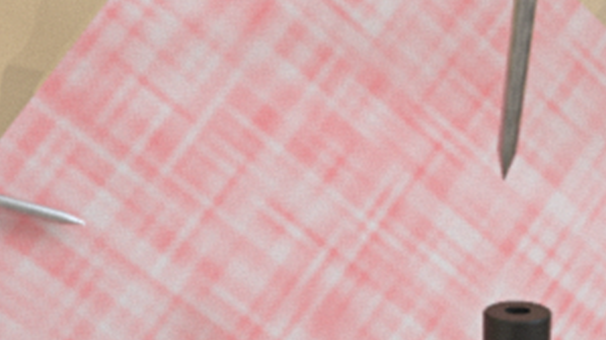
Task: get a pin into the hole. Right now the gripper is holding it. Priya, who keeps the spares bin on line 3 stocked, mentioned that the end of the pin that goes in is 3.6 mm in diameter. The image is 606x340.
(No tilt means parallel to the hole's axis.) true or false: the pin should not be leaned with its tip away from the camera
true

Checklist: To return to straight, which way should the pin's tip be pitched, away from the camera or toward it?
The tip should be pitched 18° toward the camera.

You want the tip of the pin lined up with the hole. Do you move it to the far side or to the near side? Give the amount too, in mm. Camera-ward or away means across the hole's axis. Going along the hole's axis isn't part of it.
far side, 0.5 mm

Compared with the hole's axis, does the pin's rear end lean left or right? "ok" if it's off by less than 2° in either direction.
right

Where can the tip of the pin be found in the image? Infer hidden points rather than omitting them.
(503, 179)

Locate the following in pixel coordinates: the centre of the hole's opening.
(517, 310)

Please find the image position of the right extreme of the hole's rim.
(531, 310)

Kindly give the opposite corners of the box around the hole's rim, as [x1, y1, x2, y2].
[504, 306, 531, 314]

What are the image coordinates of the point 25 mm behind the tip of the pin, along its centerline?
(522, 22)

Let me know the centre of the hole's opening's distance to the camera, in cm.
17.1 cm

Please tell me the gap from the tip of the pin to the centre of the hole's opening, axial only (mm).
22.6 mm

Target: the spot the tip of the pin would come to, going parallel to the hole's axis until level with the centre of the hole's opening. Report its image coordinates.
(499, 310)

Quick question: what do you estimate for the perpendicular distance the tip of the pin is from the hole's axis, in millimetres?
3.3 mm
